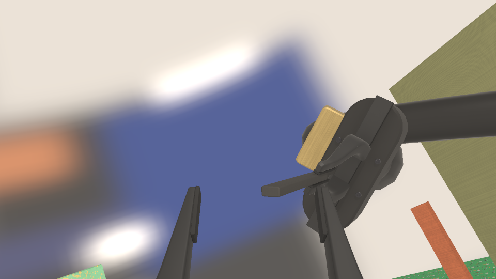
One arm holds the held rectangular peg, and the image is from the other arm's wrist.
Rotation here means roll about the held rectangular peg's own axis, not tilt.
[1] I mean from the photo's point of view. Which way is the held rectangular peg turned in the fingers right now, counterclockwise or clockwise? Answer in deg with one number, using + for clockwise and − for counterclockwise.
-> -29
